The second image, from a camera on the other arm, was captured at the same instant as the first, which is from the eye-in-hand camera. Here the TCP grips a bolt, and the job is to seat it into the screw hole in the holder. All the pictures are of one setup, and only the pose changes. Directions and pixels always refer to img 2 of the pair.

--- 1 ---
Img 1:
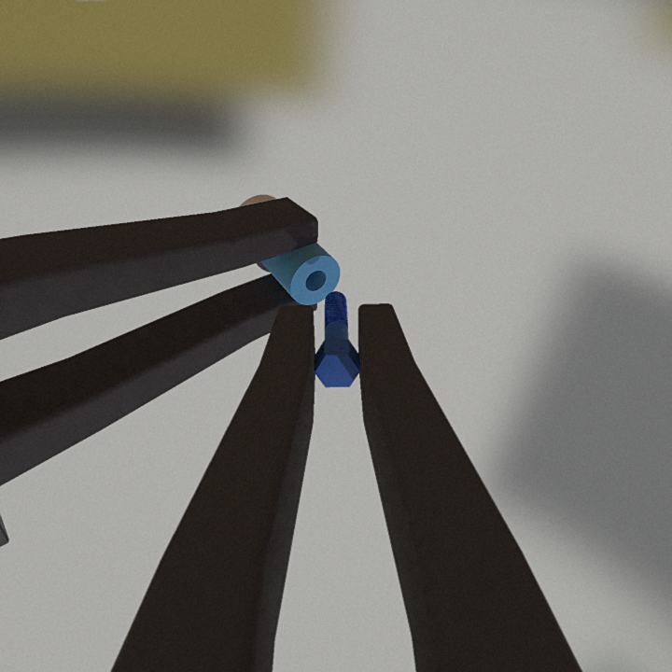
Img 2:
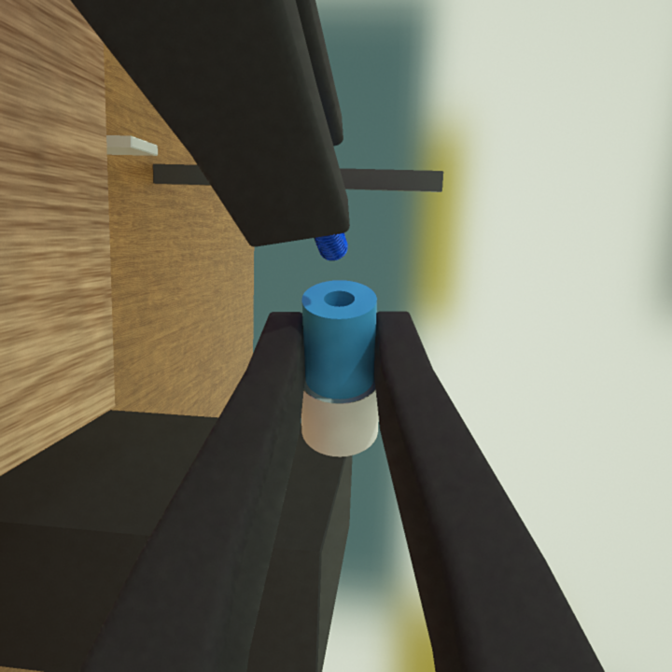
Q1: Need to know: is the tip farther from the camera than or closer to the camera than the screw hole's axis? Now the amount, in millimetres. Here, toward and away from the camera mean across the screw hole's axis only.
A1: 0.7 mm closer

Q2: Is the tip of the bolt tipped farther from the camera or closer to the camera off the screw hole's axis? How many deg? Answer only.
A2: 30.3° farther

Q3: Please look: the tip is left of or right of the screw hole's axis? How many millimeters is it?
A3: 1.1 mm left
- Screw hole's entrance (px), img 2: [339, 298]

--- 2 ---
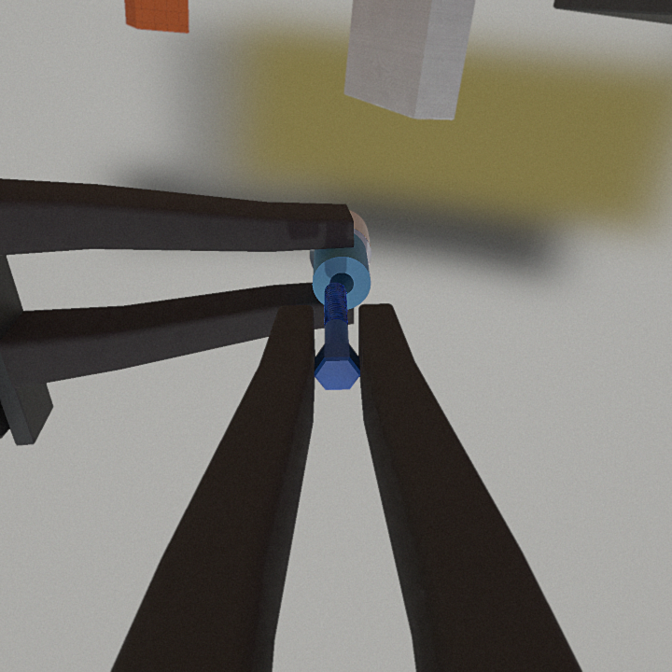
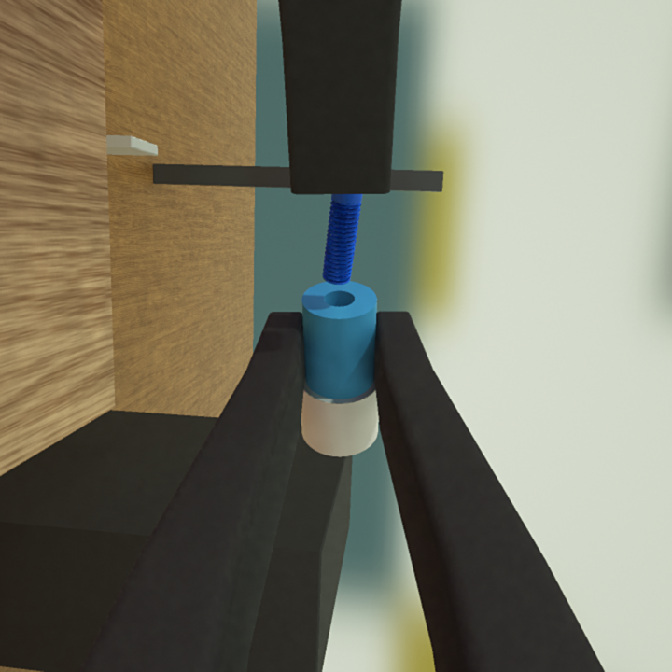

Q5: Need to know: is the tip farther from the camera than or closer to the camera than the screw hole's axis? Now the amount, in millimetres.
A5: 1.8 mm closer

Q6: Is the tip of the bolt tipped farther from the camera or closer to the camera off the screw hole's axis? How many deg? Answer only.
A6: 0.0°

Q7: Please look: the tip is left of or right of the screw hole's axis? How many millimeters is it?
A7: 0.6 mm left
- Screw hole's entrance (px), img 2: [339, 298]

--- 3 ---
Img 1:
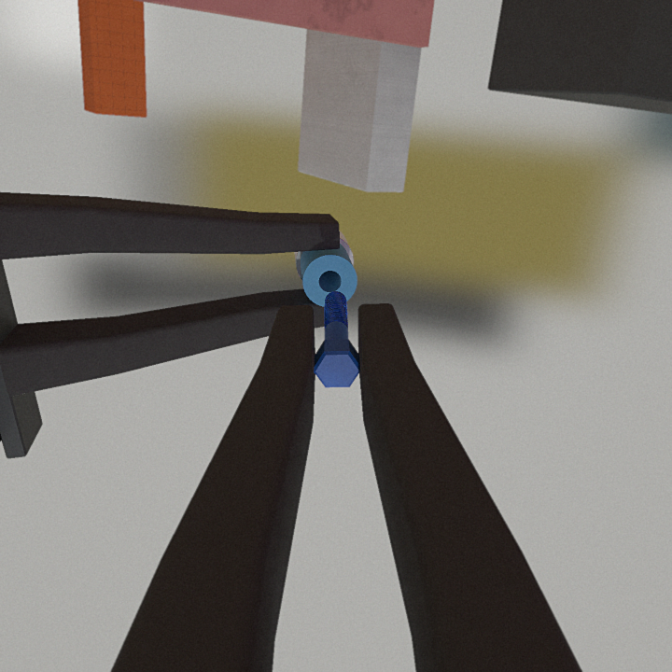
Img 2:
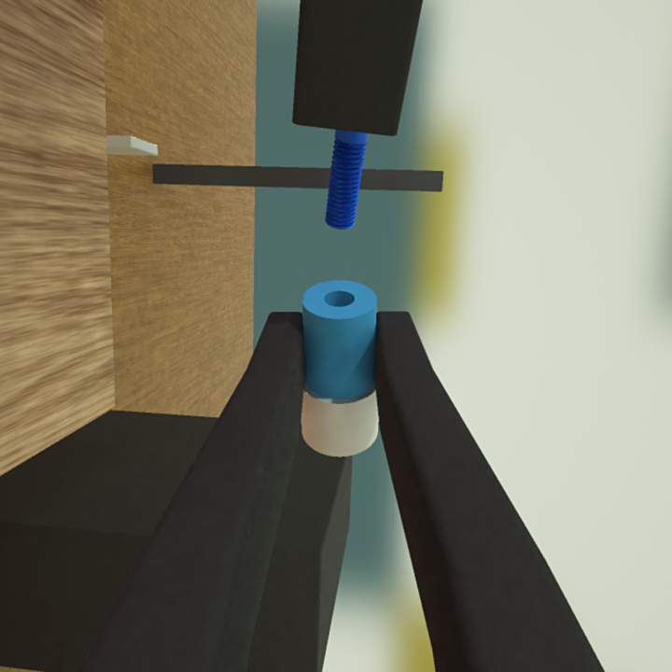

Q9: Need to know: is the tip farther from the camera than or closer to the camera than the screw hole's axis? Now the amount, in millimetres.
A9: 0.1 mm farther

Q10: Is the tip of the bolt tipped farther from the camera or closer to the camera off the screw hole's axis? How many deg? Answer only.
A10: 4.8° farther

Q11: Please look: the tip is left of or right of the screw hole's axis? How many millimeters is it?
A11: 0.1 mm right
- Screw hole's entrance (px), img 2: [339, 298]

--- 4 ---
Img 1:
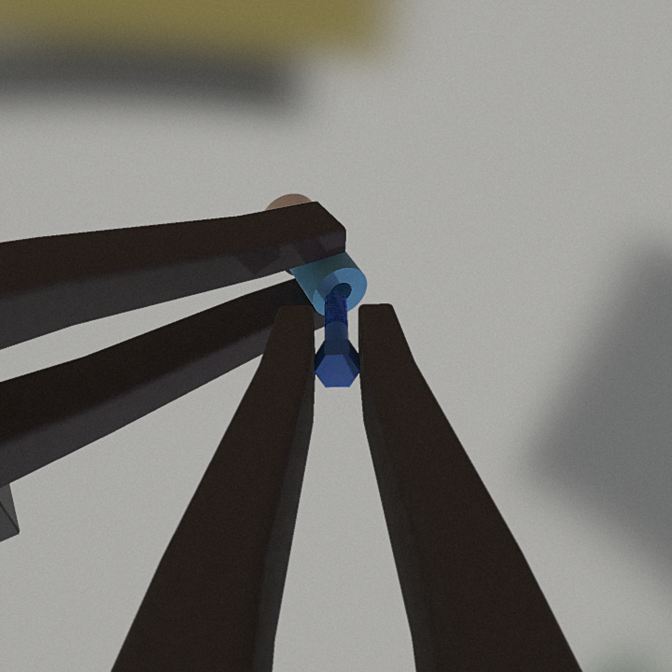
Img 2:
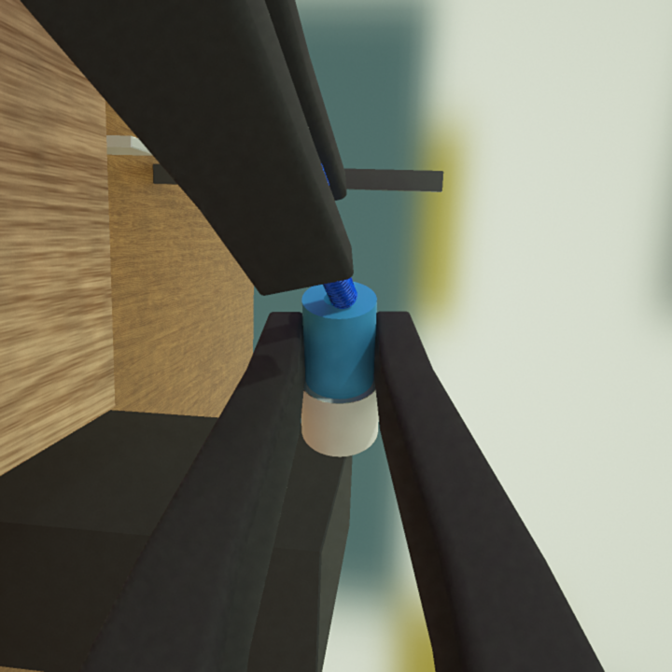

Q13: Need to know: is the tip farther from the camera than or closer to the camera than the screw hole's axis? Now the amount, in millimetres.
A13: 2.0 mm closer

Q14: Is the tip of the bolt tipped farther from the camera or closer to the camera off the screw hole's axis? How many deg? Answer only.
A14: 24.6° farther

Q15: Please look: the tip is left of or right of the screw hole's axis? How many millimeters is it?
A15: 1.0 mm right
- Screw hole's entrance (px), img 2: [339, 298]
